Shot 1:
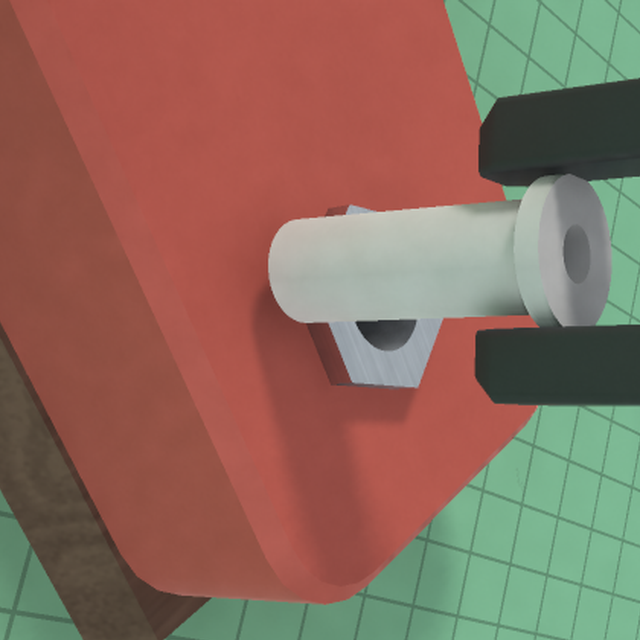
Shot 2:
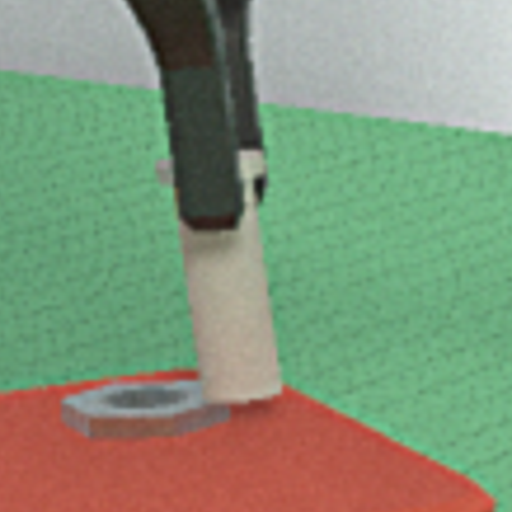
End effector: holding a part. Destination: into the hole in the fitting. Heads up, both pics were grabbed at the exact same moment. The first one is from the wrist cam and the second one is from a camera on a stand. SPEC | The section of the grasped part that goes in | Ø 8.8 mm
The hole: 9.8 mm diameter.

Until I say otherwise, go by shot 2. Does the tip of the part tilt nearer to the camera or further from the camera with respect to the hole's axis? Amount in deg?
3° nearer

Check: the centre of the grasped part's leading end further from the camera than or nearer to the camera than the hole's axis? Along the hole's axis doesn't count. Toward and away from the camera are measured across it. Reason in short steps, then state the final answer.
Shot 2: tip at (242, 394), hole at (144, 398)
Shot 1: tip at (303, 271), hole at (385, 299)
Let g be the gap along the axis, d the offset away from shot 2's camera, and s the offset to the right in shot 2
s ≈ 10.8 mm
In shot 2 it looks -0.2 mm out along the axis: 0.97 g + 0.22 d = -0.2
In shot 1 it looks -3.2 mm across the axis (down is positive): 1.0 d - 0.01 s = -3.2
Solving: g = 0.5 mm, d = -3.1 mm
Answer: nearer

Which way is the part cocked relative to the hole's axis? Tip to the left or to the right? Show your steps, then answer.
Tip at (242, 394)
10 mm back along its center line: (229, 306)
If it were straight, that would be at (235, 307)
The difference has a component of 5.3 px to the left
At about 9.14 px/mm, that's 5.3 / 9.14 = 0.6 mm
Its back end leans asin(0.6 / 10) = 3° that way, so its tip points to the right
Answer: right

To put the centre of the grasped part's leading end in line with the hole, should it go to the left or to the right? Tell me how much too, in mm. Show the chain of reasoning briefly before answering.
Tip at (242, 394), hole at (144, 398)
Gap along the axis ≈ 0.5 mm
Pushed straight in, it lands at (242, 399)
Its miss has a component of 98.0 px to the right
Scale that way ≈ 9.1 px/mm
Offset = 98.0 / 9.1 = 10.8 mm
Answer: 10.8 mm left

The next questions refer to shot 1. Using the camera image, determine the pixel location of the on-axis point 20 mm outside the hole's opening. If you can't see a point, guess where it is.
(565, 277)

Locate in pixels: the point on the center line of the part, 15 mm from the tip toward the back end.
(449, 262)

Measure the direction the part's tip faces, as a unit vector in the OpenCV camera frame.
[-0.88, -0.02, 0.48]

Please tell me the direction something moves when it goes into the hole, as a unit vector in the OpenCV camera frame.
[-0.84, 0.03, 0.54]

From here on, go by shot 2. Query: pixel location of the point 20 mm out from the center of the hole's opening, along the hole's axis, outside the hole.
(129, 222)

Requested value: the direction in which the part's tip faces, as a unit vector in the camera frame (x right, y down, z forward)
[0.07, 0.95, 0.30]

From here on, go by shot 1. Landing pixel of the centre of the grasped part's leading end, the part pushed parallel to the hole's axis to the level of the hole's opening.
(299, 271)

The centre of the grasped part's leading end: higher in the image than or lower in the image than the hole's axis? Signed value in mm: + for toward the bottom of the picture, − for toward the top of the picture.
-3.4

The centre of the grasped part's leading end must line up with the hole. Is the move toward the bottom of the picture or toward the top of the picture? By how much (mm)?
3.4 mm down
